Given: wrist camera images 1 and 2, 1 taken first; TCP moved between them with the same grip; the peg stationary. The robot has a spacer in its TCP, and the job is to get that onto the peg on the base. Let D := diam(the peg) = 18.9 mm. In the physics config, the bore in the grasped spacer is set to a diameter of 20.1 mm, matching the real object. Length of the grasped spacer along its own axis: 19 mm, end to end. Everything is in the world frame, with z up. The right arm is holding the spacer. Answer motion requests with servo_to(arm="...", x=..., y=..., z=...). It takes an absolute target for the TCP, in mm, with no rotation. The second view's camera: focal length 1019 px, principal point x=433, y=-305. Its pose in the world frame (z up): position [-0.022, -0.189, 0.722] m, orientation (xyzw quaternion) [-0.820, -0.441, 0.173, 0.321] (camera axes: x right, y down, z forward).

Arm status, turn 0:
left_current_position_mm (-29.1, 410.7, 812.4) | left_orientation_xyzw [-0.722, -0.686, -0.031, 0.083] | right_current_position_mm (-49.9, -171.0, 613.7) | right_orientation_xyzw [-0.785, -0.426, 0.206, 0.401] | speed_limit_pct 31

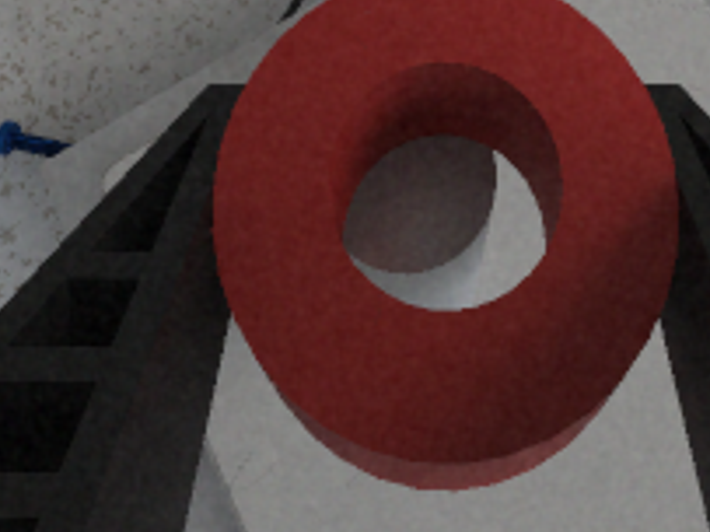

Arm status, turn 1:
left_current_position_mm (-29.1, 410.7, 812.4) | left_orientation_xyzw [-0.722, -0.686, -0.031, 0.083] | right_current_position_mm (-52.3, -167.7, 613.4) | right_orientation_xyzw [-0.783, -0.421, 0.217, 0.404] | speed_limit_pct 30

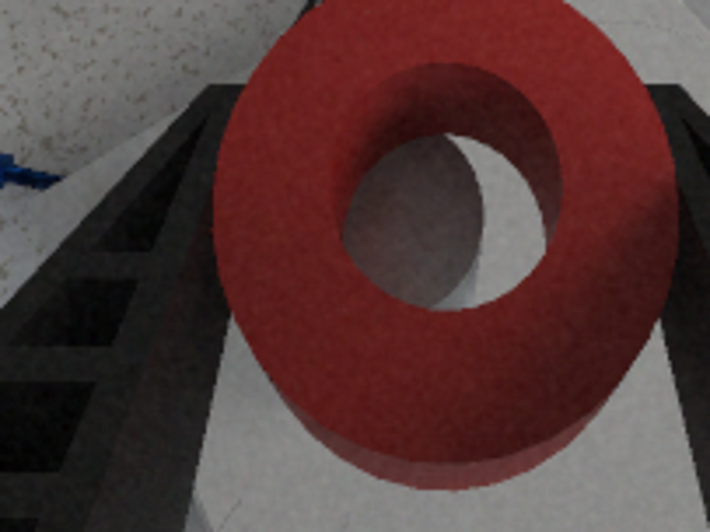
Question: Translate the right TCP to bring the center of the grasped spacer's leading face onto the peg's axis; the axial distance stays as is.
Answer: servo_to(arm="right", x=-57.3, y=-170.7, z=613.4)
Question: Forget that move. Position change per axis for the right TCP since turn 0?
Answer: (-2.4, 3.3, -0.3)
